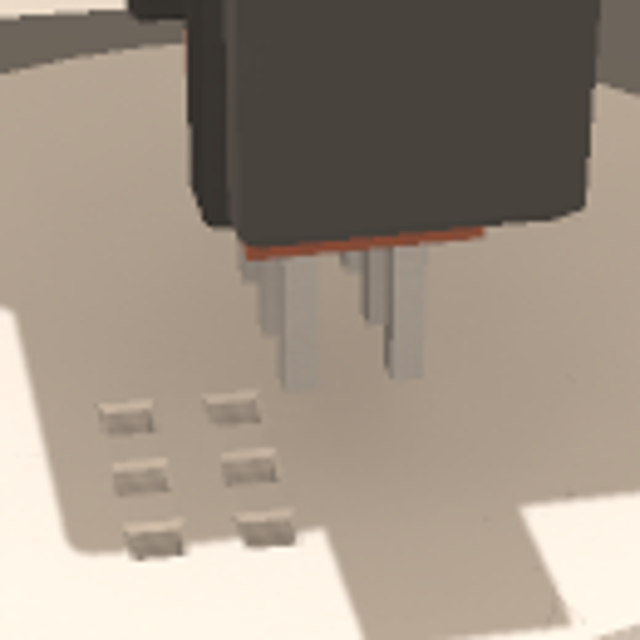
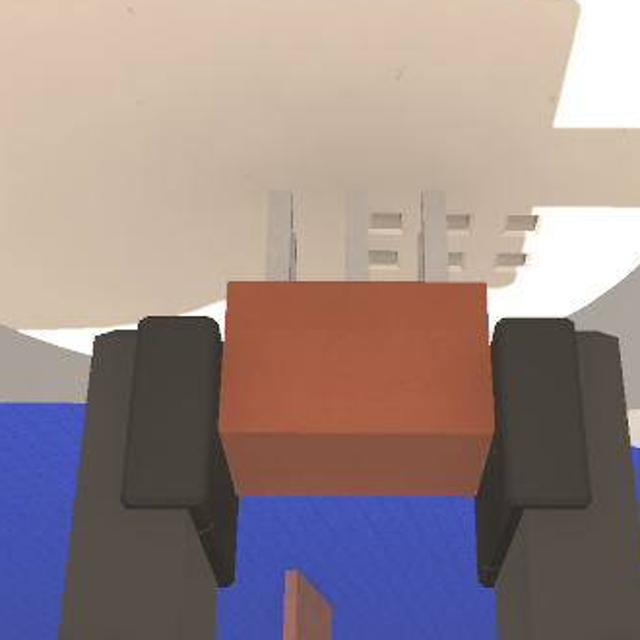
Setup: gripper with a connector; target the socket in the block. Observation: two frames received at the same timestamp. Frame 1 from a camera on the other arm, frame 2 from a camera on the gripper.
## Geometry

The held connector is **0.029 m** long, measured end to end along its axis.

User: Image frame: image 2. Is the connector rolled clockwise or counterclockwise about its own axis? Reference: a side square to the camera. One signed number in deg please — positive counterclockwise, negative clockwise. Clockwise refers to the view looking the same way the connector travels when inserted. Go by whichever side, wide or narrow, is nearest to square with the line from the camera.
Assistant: 0

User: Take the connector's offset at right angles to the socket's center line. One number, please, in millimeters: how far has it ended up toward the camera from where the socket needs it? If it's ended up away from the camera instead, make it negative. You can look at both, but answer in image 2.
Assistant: +12.7 mm

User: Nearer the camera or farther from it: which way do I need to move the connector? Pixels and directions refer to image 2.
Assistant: Farther from it.
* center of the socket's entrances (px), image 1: [197, 472]
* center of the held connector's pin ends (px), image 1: [328, 322]
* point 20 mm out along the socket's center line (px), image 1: [191, 229]
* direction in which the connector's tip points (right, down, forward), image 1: [-0.01, 0.79, 0.61]
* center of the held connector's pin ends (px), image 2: [357, 218]
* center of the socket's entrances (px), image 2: [450, 243]
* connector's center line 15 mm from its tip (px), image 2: [356, 340]
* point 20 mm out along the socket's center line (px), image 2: [457, 394]
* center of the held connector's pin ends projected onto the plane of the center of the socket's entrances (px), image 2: [357, 183]
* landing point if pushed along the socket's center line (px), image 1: [328, 374]
